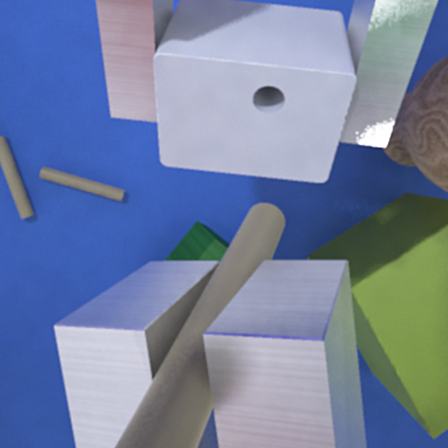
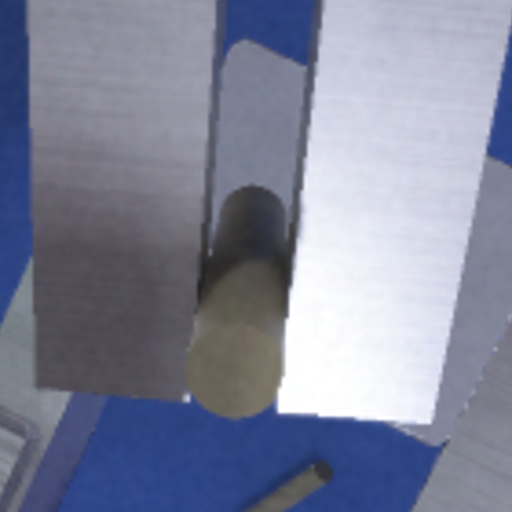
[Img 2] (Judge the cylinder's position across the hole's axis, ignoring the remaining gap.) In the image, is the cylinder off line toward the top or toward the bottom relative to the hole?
Toward the top

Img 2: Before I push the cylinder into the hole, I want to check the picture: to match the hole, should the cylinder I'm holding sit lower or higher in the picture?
lower

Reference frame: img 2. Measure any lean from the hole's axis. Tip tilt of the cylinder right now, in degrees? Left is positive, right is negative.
+4°

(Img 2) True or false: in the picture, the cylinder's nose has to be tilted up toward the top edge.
False

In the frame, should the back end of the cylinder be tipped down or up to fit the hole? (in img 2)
up

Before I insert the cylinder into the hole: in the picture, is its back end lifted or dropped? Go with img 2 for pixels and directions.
Dropped
